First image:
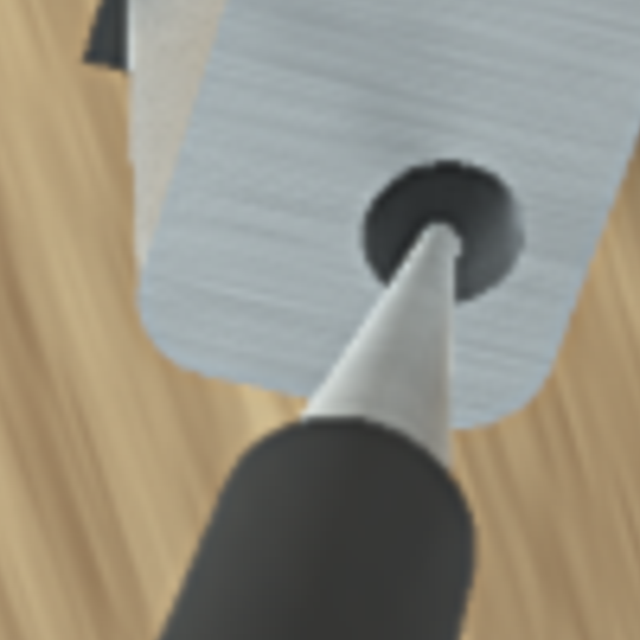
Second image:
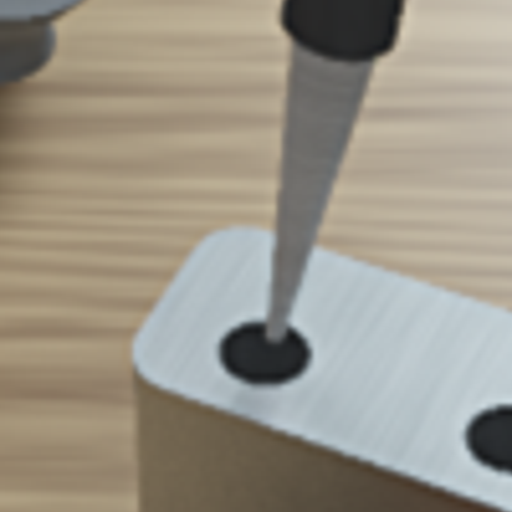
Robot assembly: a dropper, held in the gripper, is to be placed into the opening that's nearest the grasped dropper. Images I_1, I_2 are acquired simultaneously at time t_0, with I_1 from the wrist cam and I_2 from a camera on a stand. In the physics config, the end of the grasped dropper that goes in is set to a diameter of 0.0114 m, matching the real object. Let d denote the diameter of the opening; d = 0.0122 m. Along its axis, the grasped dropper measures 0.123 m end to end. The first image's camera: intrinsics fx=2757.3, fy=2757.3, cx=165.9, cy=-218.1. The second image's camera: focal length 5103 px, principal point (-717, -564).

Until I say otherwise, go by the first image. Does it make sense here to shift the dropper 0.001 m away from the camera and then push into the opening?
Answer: No. Tilt the dropper's back end 11° right and 12° away from the camera, pivoting on its leading end. Then make that move, and push it straight in.
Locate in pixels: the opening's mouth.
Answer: (443, 233)
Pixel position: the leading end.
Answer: (440, 238)
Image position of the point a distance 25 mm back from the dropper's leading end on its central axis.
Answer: (395, 380)
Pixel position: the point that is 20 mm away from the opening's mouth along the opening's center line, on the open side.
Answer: (480, 384)
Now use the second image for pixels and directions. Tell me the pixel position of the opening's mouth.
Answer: (264, 353)
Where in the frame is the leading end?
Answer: (274, 336)
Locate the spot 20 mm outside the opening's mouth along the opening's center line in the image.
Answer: (262, 242)
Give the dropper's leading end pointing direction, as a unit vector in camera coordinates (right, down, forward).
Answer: [-0.09, 0.91, 0.41]
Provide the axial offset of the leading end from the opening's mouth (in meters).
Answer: 0.003 m
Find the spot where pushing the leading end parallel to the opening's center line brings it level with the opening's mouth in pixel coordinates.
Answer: (274, 351)
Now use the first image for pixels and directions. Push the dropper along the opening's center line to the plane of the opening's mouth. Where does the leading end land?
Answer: (436, 219)
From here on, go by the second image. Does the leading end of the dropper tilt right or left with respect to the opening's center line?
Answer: left
